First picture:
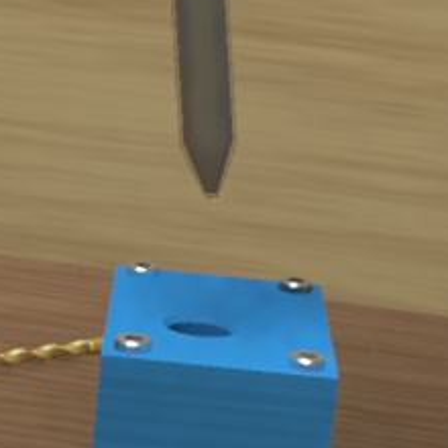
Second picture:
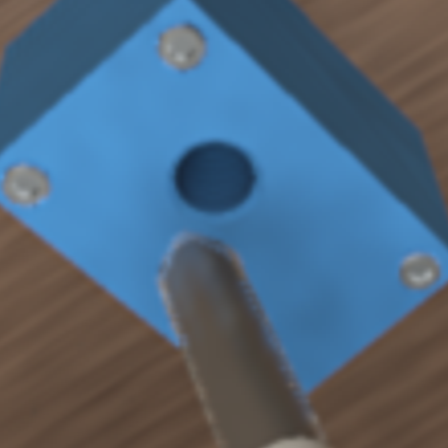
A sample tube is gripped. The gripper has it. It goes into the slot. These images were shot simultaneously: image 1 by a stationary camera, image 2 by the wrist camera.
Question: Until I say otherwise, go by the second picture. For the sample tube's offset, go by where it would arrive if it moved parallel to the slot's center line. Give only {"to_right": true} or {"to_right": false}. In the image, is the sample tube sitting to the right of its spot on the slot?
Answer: {"to_right": false}

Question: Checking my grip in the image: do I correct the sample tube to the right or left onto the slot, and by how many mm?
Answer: Right, 4.6 mm

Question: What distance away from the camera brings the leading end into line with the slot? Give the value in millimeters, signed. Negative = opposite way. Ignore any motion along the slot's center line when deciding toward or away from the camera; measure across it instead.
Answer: 5.8

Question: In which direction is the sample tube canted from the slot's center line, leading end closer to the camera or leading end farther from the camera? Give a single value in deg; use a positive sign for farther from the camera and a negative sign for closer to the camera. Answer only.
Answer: 1
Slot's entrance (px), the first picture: (200, 326)
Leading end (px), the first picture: (211, 197)
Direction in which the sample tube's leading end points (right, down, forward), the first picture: [0.06, 1.00, 0.07]
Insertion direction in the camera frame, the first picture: [-0.09, 0.98, 0.20]
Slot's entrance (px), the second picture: (215, 182)
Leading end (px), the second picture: (184, 239)
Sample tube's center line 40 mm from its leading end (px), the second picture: (259, 412)
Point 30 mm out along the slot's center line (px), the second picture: (221, 288)
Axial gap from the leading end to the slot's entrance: 26.7 mm
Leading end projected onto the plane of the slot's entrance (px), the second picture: (182, 148)
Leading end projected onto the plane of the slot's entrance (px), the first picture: (197, 336)
